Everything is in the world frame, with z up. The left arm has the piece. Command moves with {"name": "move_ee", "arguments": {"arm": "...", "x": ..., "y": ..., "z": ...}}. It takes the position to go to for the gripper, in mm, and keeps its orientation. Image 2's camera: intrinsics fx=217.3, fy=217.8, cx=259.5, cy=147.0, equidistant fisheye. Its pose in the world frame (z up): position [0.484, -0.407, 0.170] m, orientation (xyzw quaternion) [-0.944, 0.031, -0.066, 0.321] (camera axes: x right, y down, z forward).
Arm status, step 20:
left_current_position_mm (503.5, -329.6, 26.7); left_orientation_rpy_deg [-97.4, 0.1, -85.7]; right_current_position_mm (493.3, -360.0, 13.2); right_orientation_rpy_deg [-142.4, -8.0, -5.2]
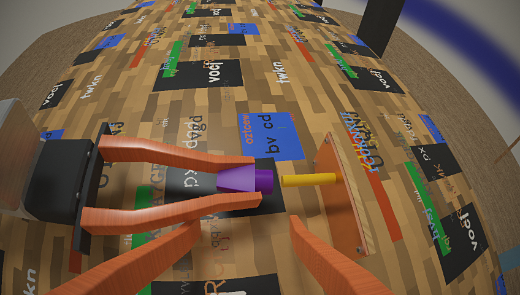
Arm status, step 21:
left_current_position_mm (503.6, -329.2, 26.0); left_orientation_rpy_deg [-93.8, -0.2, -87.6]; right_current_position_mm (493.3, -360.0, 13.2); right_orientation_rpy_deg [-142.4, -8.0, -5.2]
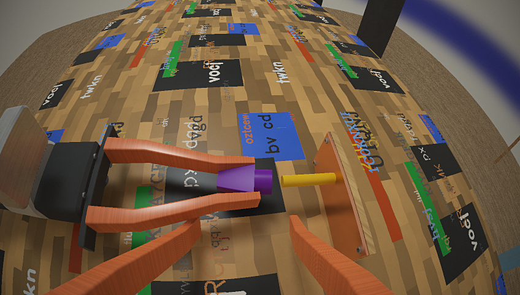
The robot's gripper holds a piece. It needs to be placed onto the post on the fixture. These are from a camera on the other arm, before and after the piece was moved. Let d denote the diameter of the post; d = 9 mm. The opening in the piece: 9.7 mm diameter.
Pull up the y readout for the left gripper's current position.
-329.2 mm

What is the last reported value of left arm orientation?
[-93.8, -0.2, -87.6]
